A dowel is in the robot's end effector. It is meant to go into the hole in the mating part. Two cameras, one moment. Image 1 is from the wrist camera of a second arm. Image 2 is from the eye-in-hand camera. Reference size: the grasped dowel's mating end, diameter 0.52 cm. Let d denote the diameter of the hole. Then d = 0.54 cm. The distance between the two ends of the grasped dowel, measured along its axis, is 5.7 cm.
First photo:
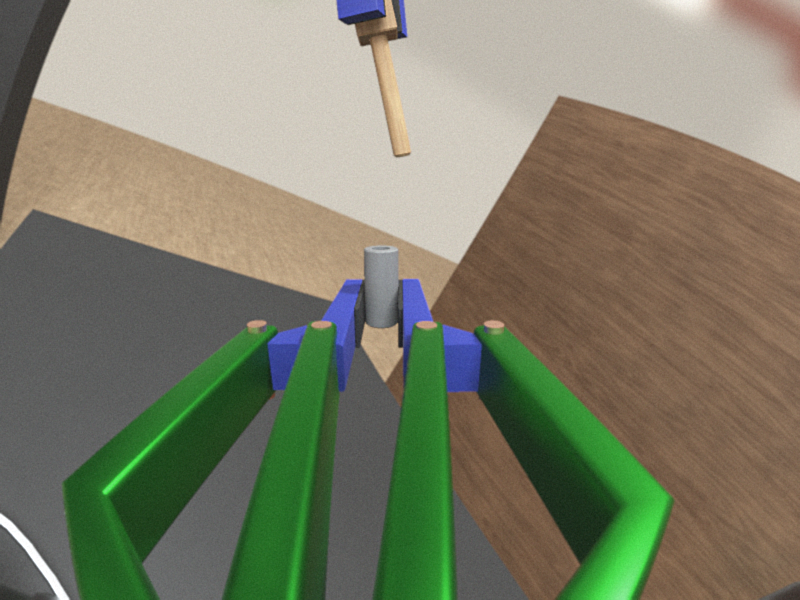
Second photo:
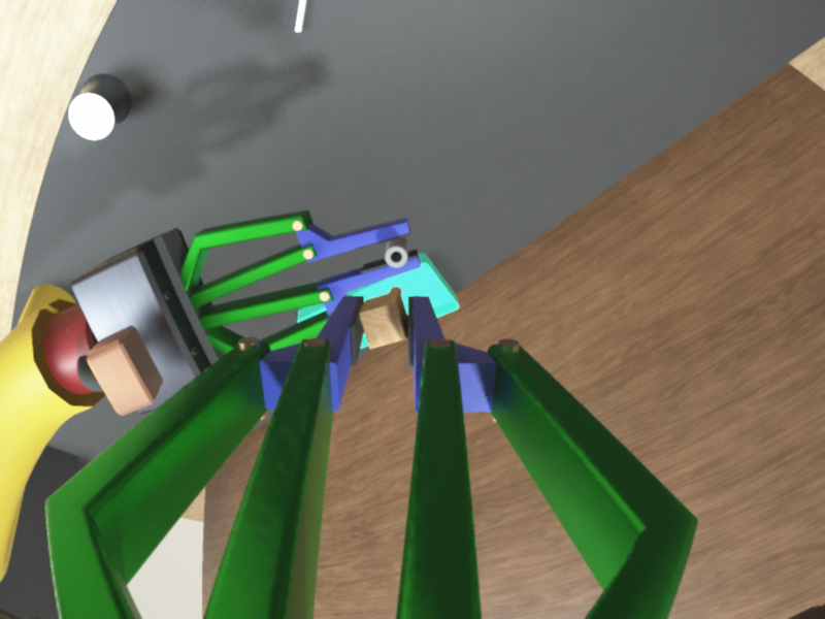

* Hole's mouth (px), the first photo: [380, 248]
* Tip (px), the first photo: [402, 156]
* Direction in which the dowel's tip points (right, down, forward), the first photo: [0.19, 0.94, 0.27]
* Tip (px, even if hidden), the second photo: [395, 292]
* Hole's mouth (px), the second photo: [396, 257]
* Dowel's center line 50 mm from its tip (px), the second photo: [384, 320]
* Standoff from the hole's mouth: 27.6 mm
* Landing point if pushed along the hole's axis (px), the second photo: [397, 271]
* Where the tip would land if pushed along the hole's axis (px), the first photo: [402, 249]
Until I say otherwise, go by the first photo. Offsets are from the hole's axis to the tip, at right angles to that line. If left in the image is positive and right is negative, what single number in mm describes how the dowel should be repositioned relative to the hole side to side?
+6.6 mm
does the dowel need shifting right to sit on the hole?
no
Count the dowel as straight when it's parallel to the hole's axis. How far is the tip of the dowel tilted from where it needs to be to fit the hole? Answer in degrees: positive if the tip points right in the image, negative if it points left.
+11°
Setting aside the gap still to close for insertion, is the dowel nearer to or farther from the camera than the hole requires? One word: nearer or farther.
nearer
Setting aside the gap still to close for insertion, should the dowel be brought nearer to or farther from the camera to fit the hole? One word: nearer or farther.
farther
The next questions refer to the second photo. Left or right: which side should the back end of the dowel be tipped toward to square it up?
Right
